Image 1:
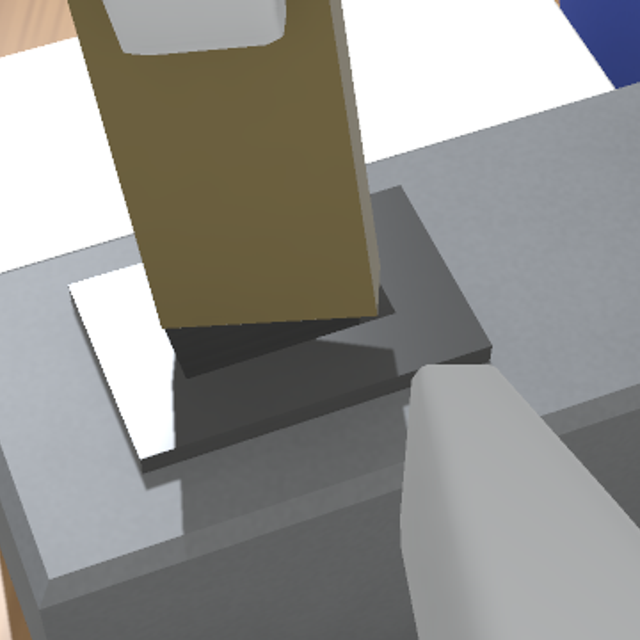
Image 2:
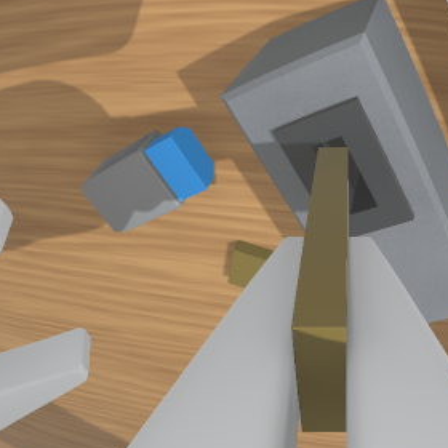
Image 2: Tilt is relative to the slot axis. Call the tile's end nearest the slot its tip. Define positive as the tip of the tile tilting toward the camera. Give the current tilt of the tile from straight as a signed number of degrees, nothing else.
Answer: -11

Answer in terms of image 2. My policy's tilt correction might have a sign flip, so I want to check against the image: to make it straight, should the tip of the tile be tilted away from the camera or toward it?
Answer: The tip should be tilted toward the camera.

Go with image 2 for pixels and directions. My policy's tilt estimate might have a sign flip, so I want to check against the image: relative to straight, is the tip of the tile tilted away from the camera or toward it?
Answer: The tip is tilted away from the camera.

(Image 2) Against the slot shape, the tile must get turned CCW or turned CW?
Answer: CCW

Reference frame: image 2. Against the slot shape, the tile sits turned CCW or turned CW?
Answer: CW

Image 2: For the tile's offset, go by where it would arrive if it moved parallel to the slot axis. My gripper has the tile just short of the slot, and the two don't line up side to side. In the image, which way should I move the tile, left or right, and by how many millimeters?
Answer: Right, 2 mm

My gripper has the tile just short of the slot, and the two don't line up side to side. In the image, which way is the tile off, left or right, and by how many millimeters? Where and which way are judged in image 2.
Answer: Left, 2 mm

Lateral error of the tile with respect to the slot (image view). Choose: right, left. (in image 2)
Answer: Left

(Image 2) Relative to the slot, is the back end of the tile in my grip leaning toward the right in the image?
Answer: Yes

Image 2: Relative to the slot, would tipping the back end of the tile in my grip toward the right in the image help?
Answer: No

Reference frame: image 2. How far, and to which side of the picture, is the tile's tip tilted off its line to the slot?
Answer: 5° to the left
